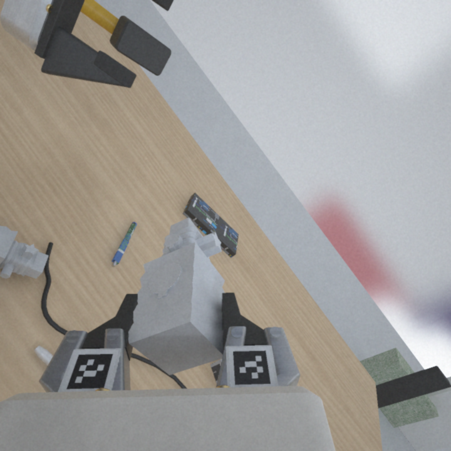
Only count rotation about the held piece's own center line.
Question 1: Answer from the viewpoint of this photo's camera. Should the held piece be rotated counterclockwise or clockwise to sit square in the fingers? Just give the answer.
clockwise

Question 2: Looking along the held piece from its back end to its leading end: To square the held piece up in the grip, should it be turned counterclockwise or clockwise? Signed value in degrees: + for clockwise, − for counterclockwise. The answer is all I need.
28.6
